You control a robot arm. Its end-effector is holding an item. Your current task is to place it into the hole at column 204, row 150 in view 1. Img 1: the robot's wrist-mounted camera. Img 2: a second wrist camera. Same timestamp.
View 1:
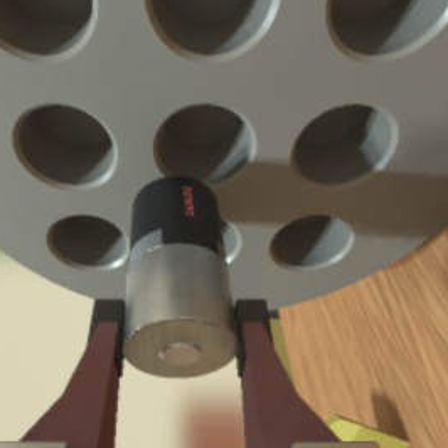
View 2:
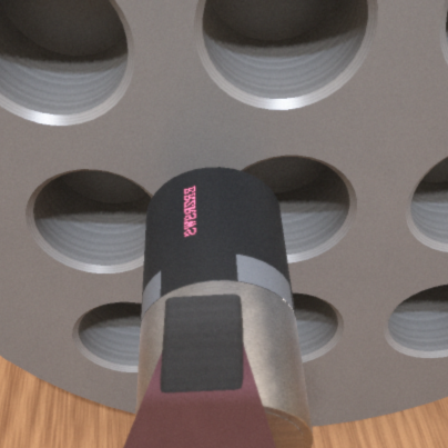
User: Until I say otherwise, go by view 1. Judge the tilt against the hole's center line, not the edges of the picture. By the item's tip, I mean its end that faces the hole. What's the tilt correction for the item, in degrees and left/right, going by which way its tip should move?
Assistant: 2.0° right

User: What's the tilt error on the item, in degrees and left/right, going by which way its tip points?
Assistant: 2.0° left

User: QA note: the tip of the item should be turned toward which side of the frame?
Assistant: Right

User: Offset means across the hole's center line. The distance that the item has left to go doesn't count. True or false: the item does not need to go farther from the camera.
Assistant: True

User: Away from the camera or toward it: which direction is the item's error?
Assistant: Away from the camera.

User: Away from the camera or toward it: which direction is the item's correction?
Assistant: Toward the camera.

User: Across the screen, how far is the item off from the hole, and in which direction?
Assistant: 11.6 mm to the left

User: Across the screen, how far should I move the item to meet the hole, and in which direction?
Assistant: 11.6 mm to the right
